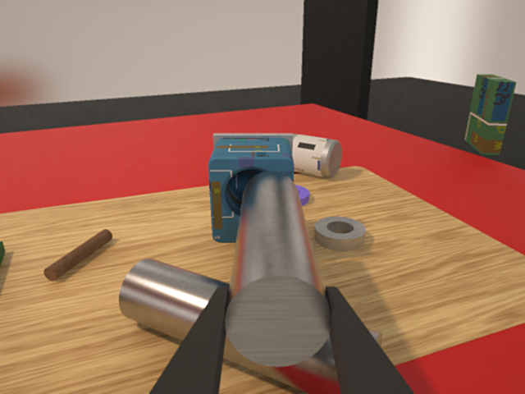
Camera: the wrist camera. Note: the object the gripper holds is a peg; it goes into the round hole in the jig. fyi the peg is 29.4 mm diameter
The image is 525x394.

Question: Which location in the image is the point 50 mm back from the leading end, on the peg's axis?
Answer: [273, 236]
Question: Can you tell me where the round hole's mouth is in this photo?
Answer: [251, 196]
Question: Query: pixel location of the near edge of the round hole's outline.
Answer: [252, 170]
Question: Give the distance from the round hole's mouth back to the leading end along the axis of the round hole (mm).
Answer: 7.4 mm
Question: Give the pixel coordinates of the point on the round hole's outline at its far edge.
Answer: [251, 220]
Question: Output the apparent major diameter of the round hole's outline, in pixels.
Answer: 55 px
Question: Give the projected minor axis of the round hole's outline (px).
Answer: 50 px
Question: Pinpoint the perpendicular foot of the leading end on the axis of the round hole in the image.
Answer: [251, 201]
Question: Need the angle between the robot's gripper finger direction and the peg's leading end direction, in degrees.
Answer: 5°
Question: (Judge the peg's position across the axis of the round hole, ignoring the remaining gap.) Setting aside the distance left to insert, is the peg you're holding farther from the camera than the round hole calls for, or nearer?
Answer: Nearer
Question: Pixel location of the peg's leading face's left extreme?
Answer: [242, 197]
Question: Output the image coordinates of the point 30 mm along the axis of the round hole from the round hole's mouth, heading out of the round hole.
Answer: [249, 220]
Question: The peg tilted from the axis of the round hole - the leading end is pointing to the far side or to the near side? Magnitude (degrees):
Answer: far side, 5°
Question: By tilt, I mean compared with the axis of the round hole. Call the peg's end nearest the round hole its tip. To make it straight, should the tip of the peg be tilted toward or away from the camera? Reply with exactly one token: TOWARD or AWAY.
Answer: TOWARD
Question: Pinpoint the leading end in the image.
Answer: [270, 198]
